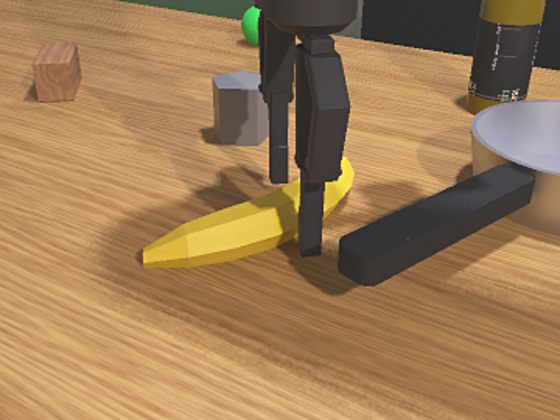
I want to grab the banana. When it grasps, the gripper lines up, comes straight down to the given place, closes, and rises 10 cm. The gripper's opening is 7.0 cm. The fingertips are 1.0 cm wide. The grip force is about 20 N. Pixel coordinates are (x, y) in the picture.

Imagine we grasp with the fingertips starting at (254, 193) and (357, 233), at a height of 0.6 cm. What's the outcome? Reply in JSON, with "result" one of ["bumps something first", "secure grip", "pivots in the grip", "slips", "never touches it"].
{"result": "secure grip"}
